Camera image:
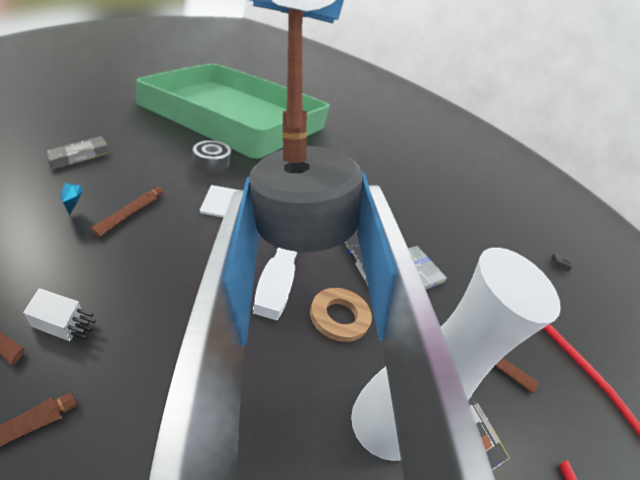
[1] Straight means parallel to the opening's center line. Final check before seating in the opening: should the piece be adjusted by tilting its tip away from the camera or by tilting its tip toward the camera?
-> It should be adjusted by tilting its tip 8° away from the camera.

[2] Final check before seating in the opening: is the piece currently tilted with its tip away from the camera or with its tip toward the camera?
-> It is tilted with its tip 8° toward the camera.

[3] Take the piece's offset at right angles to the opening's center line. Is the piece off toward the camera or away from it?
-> away

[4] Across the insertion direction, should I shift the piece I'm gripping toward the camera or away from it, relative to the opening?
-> I should shift it toward the camera.

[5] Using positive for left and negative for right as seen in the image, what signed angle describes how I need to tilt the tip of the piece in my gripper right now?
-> -3°
